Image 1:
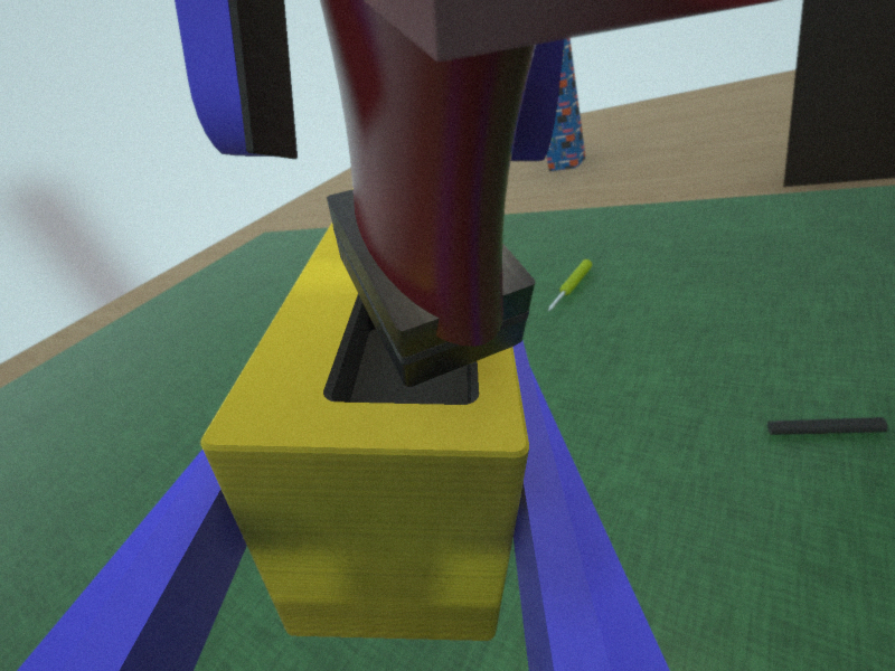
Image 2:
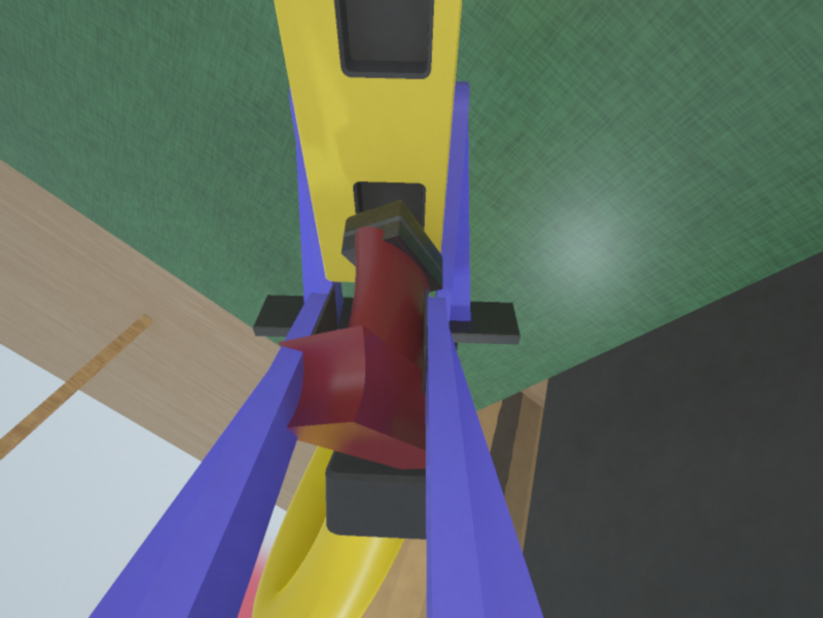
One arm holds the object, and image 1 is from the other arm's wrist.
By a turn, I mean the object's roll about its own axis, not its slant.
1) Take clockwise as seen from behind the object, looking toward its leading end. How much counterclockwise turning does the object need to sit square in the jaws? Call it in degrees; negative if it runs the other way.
-27
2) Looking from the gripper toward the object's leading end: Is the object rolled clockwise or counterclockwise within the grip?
counterclockwise
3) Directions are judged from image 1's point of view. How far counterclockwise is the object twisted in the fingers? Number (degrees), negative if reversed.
27
